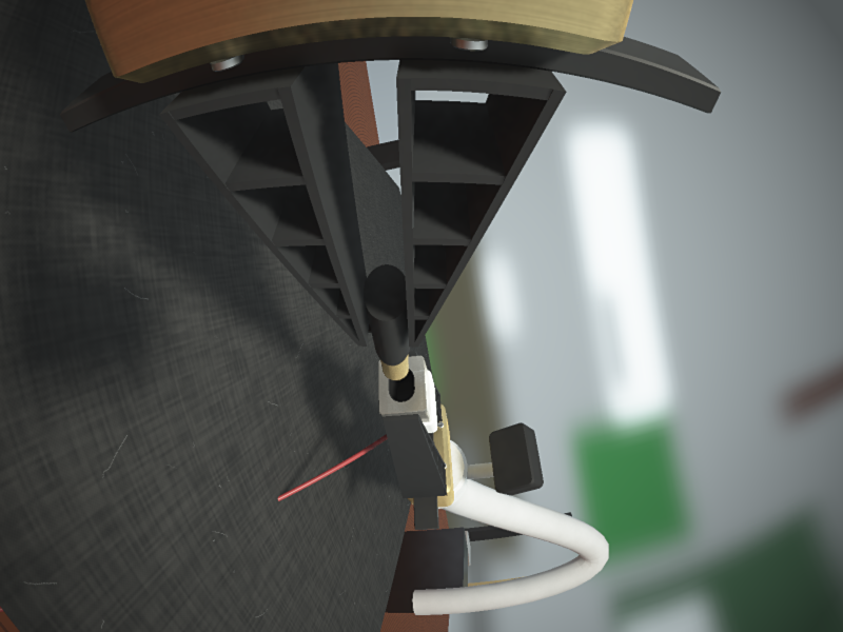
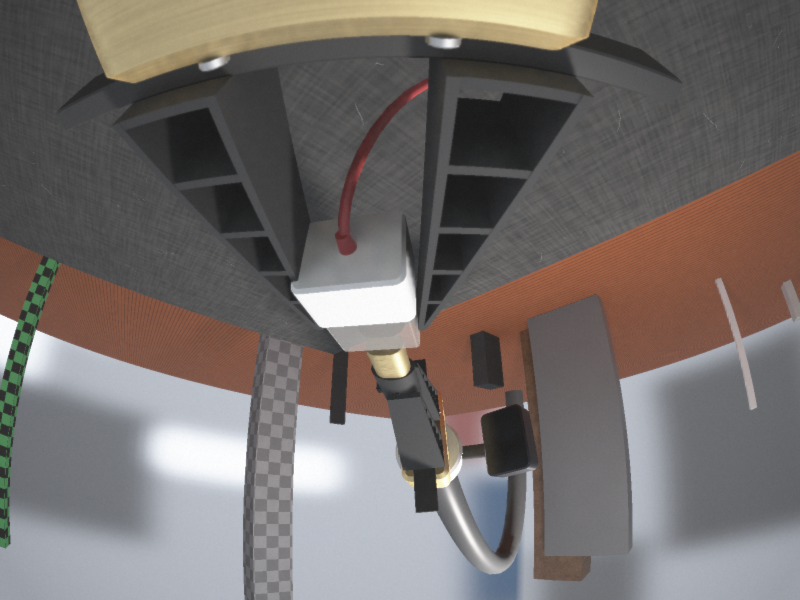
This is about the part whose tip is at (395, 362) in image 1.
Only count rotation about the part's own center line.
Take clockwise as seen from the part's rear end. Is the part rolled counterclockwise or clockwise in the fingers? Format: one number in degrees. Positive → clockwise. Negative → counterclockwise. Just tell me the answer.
-4
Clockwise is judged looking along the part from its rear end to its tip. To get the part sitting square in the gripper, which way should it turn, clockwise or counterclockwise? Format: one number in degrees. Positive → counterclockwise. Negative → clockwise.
-4
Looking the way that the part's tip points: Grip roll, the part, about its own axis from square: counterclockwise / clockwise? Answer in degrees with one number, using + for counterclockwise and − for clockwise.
+4
